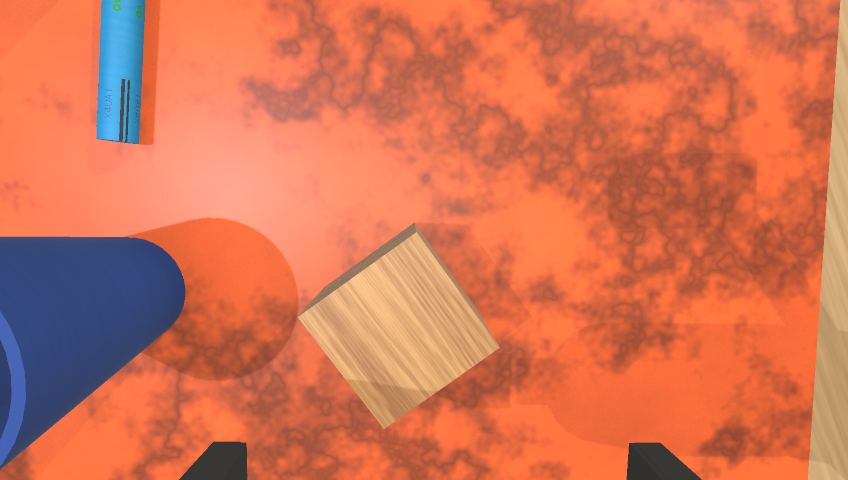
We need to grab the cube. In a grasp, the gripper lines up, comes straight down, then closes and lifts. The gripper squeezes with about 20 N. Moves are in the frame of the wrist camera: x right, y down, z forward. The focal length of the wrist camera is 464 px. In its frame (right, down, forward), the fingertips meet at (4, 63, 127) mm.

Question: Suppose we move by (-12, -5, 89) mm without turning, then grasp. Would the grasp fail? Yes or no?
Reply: Yes
